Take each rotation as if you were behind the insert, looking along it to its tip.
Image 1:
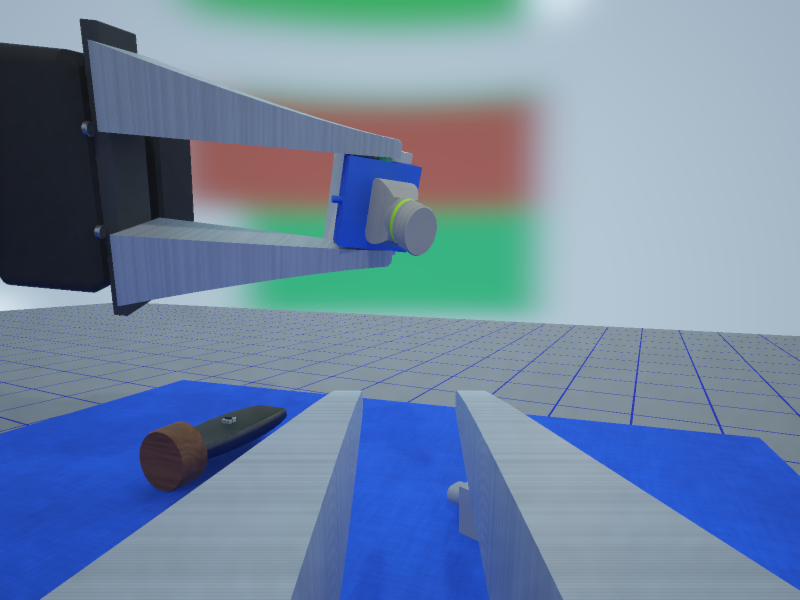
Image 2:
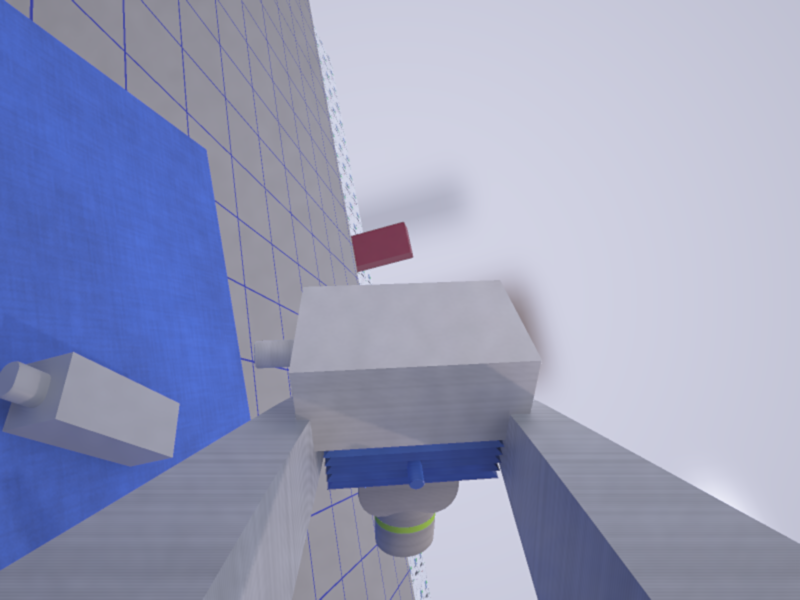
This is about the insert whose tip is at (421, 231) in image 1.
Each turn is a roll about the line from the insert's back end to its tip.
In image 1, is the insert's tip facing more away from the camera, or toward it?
Toward

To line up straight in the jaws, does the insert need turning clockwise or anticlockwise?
Clockwise
